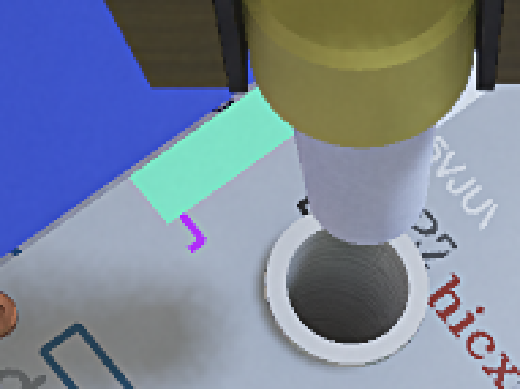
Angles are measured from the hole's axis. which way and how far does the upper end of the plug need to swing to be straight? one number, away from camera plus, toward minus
-4°
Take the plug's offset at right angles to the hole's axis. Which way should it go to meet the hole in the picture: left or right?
Right
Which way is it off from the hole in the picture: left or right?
Left
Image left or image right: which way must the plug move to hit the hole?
Image right
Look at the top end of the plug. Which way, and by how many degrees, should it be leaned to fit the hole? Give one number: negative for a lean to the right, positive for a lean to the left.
-10°
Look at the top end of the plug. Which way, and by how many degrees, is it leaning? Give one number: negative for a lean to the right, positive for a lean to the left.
+10°
